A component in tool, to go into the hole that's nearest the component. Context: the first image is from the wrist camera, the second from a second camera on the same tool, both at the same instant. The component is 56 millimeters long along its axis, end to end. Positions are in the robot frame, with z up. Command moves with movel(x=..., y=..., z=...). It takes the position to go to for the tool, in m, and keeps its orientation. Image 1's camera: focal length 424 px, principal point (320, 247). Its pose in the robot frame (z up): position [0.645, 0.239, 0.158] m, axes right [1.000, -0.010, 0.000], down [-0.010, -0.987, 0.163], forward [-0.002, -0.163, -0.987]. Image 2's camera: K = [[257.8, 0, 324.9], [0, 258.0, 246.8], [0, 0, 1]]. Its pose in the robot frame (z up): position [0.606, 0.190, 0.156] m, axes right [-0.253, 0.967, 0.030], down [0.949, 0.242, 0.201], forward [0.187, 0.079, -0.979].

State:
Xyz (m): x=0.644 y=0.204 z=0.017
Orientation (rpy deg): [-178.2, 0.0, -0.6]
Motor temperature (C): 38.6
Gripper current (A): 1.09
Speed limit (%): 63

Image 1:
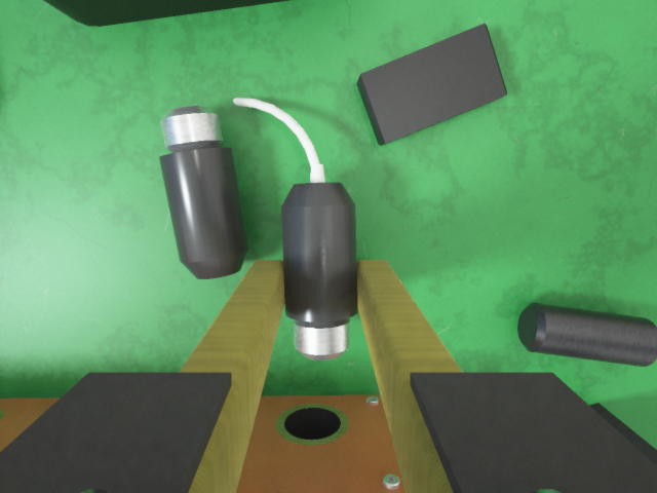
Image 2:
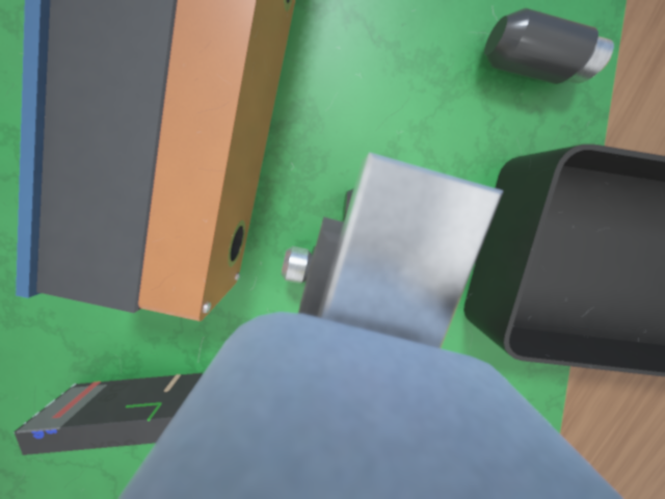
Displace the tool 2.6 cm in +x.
movel(x=0.670, y=0.204, z=0.017)

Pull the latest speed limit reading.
63%

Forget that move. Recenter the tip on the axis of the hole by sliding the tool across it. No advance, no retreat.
movel(x=0.640, y=0.204, z=0.017)
